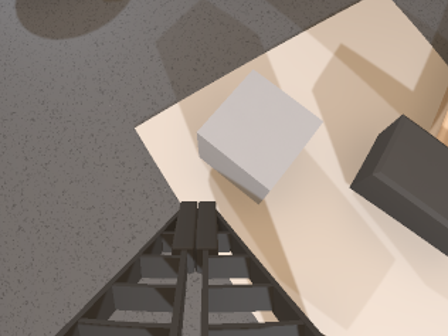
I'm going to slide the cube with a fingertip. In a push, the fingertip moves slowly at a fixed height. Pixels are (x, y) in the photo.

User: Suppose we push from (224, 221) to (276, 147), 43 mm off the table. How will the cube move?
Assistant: It slides, and turns counterclockwise by about 30° (seen from above).
